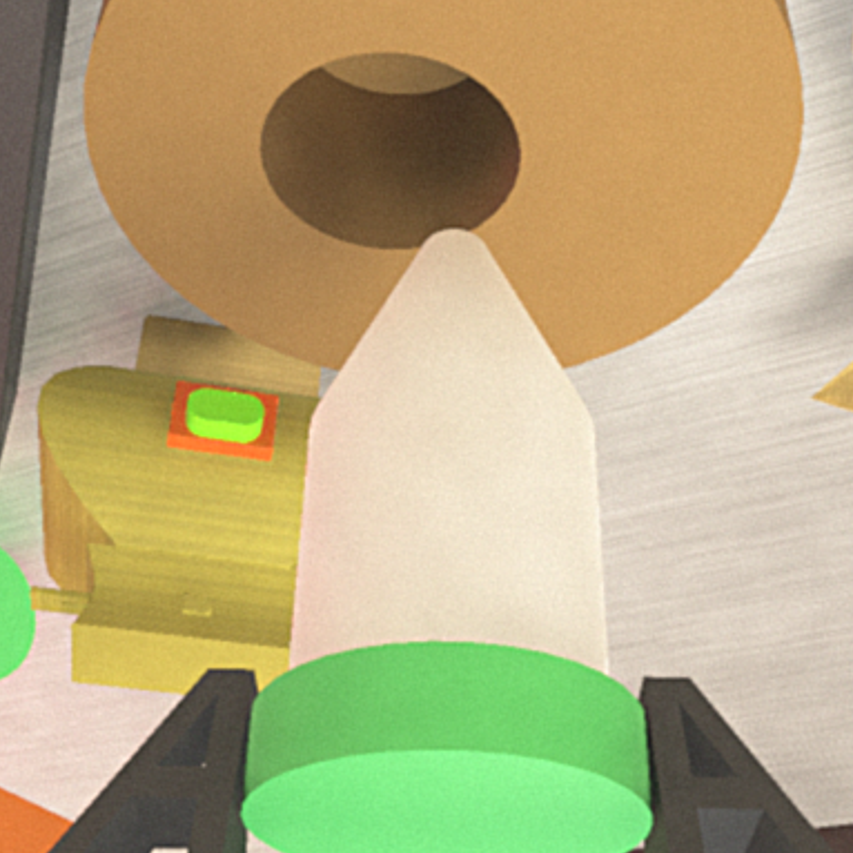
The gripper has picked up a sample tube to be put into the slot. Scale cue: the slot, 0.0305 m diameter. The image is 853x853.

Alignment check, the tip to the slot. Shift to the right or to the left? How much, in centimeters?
left, 0.77 cm
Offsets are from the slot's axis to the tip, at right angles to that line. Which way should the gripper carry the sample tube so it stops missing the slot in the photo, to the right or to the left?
It should carry it to the left.
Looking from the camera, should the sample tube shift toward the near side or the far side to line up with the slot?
Near side
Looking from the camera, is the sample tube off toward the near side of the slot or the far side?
Far side
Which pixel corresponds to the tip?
[454, 252]
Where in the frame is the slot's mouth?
[390, 159]
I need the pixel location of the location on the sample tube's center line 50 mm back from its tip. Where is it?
[448, 655]
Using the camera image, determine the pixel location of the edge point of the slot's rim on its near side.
[391, 52]
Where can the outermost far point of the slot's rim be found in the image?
[390, 249]
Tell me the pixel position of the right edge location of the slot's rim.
[520, 164]
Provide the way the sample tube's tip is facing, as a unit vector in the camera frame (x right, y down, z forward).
[0.02, -0.84, 0.54]
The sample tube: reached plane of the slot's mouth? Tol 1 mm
no
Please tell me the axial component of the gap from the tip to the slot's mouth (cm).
1.23 cm
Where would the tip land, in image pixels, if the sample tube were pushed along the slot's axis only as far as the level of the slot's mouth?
[455, 174]
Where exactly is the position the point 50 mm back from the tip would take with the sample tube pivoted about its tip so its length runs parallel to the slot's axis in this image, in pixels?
[448, 655]
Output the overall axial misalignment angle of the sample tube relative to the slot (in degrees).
0.0°
